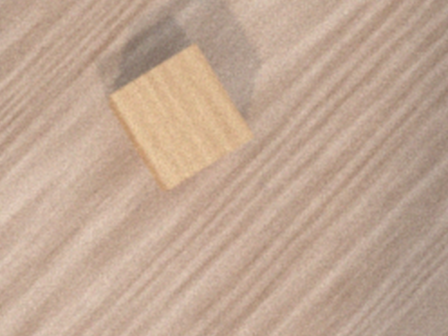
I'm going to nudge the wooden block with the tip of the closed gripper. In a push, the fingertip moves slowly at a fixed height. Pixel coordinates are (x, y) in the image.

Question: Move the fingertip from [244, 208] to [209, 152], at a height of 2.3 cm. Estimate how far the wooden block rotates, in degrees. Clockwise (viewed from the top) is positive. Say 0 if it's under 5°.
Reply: 0
